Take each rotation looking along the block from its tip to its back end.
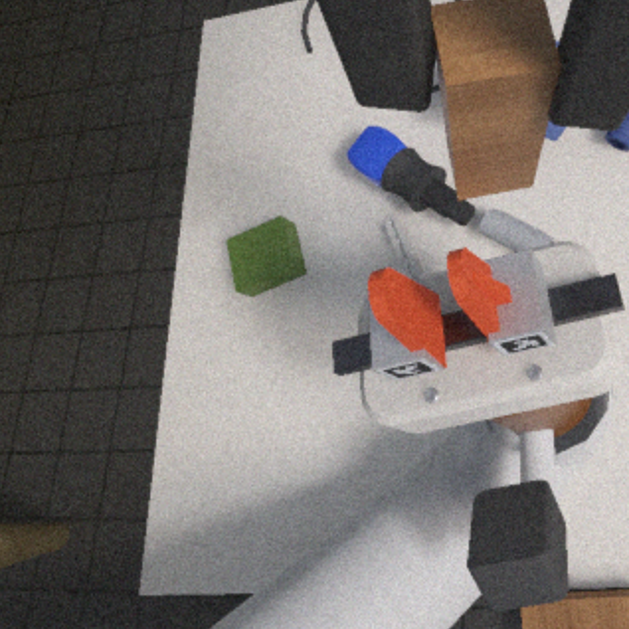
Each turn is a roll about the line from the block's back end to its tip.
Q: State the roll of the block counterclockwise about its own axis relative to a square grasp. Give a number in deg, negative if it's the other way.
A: -16

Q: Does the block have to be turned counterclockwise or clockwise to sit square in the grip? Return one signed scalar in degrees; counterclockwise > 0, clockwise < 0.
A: 16
